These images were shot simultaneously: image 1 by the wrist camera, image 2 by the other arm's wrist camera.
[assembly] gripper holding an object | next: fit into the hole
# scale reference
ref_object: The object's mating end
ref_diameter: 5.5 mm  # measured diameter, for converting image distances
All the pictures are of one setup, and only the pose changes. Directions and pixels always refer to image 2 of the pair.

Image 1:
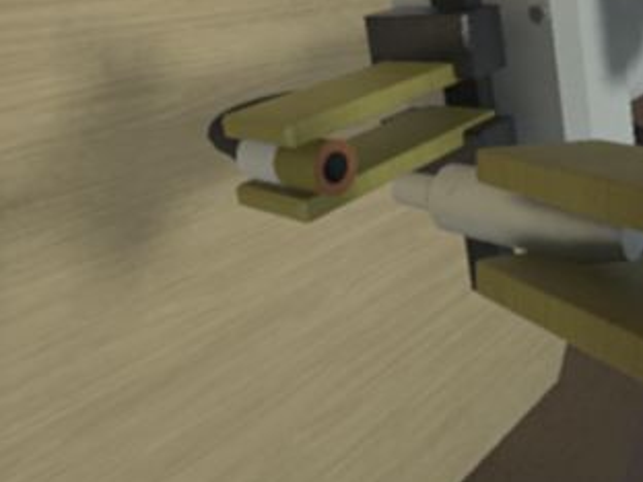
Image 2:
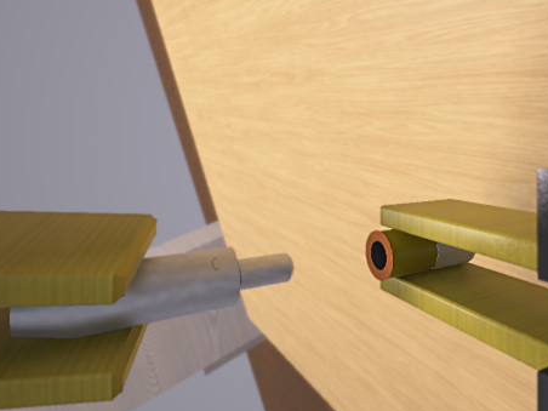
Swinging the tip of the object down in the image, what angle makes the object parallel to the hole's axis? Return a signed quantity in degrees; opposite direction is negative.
-0.1
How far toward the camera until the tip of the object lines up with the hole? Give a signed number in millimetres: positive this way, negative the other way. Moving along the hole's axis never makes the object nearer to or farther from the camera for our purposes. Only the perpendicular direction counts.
2
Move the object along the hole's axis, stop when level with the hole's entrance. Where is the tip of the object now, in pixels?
(372, 252)
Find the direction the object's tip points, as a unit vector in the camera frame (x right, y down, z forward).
[0.85, 0.00, 0.53]

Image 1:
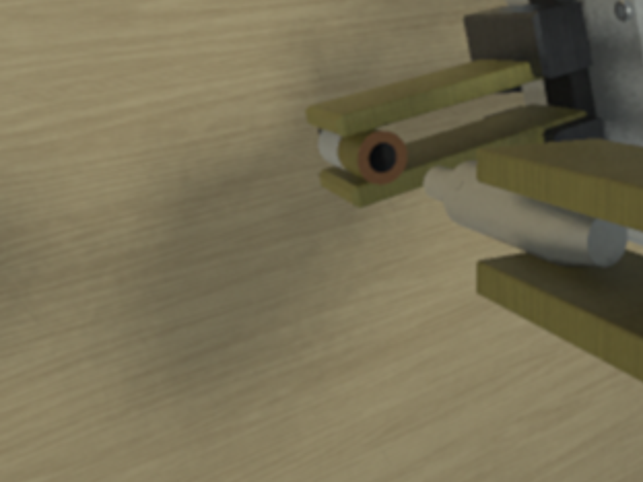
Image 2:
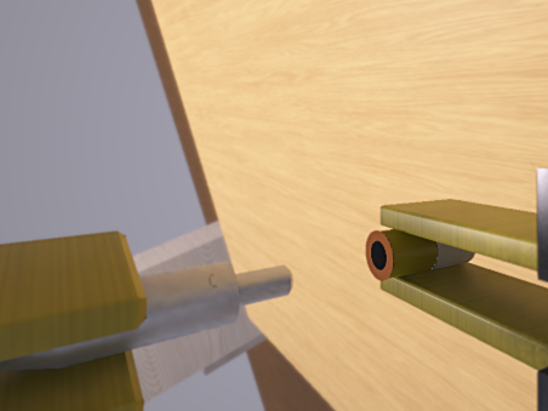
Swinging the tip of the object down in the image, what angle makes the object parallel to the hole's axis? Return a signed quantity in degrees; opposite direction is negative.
1.6
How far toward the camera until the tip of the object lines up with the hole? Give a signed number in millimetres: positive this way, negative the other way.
0
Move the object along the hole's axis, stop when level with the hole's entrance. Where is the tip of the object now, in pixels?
(380, 262)
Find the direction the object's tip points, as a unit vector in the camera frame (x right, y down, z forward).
[0.81, -0.01, 0.58]

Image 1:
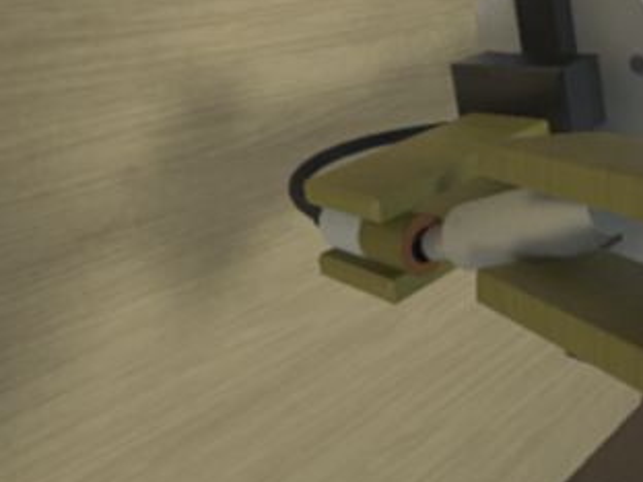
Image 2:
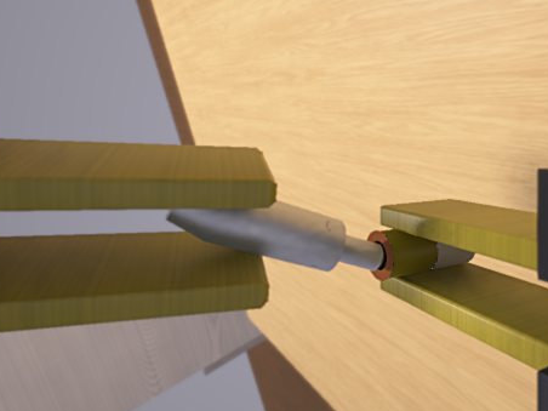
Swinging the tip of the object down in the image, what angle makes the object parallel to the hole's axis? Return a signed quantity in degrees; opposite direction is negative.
-20.9
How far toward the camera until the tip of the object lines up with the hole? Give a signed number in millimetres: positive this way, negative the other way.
-1
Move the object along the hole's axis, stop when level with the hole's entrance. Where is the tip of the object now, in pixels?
(382, 257)
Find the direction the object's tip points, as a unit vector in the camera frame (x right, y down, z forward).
[0.83, 0.35, 0.43]
